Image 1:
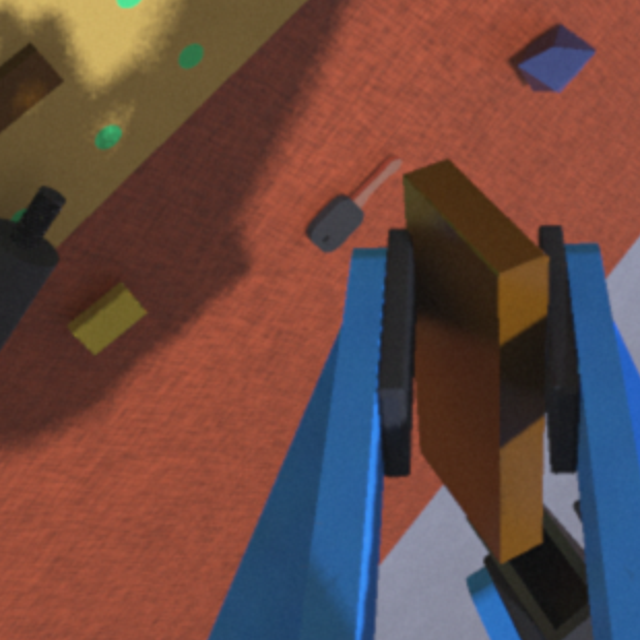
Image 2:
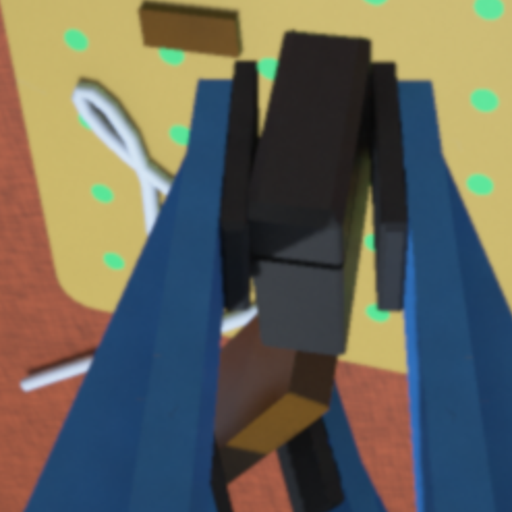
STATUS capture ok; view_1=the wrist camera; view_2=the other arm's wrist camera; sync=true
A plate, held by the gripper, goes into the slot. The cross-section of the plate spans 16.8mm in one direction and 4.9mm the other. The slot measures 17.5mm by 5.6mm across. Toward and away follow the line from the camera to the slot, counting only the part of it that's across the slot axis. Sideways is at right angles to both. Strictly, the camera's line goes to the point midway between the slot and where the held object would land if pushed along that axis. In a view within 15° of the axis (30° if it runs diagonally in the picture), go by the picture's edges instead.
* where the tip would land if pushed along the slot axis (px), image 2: (319, 255)
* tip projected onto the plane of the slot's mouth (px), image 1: (532, 553)

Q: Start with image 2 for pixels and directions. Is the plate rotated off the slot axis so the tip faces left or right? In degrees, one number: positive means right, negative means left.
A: 25

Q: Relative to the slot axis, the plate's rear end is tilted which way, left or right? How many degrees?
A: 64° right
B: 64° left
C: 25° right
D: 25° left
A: D
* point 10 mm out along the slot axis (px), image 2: (321, 303)
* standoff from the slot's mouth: 15.9 mm

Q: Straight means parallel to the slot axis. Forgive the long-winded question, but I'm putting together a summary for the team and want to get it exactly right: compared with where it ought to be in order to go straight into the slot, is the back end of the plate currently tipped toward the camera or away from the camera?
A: Away

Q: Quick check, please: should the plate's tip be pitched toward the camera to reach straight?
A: No

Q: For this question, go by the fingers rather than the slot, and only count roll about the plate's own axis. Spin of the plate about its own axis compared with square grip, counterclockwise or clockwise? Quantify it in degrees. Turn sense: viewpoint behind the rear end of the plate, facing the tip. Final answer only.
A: counterclockwise, 30°
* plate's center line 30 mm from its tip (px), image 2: (227, 411)
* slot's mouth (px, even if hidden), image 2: (318, 256)
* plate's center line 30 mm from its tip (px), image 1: (473, 282)
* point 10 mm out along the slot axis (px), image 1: (500, 519)
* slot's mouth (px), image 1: (533, 554)
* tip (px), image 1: (478, 496)
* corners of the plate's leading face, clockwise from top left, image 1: (419, 453), (458, 435), (541, 543), (500, 565)
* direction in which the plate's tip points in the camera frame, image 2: [0.40, -0.57, -0.72]
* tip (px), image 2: (323, 327)
